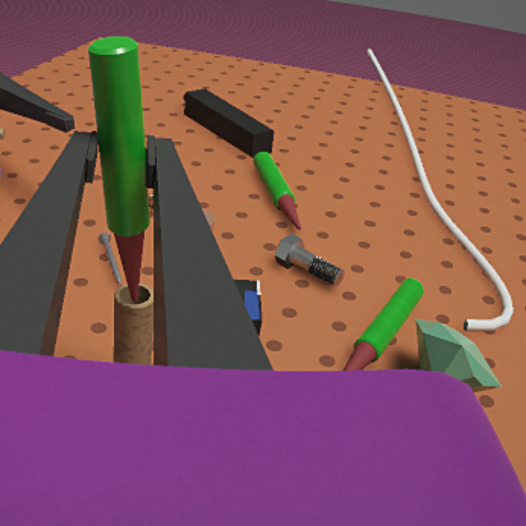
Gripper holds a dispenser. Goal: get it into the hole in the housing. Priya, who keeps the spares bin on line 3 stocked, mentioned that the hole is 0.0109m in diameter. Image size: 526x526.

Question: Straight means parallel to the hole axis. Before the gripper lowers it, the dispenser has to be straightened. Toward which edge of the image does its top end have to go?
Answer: Right

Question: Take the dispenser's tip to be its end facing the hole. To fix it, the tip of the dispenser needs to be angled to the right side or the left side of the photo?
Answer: It needs to be angled to the left side.

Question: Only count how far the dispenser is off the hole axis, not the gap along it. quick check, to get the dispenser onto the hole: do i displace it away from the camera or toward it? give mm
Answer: away from the camera, 8.3 mm

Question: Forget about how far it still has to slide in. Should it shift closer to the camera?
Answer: No

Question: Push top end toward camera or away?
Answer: away

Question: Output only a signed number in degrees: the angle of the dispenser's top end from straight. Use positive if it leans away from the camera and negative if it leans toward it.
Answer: -2

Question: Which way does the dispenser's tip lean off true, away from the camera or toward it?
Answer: Away
